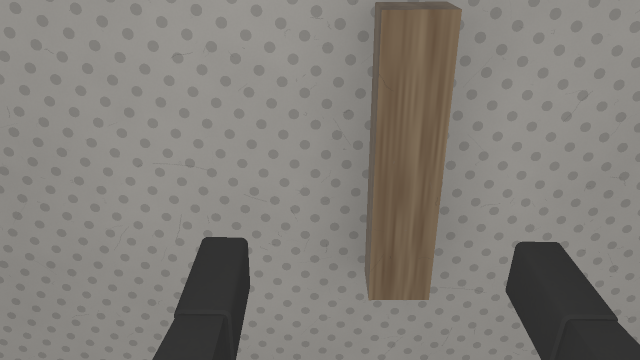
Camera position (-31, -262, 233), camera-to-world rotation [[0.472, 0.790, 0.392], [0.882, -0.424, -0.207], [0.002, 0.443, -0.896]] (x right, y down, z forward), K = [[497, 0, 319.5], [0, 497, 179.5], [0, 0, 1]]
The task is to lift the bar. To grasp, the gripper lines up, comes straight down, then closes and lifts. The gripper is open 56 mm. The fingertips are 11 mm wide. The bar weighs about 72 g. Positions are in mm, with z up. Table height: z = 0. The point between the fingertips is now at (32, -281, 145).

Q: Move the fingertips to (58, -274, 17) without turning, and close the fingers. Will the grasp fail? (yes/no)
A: no
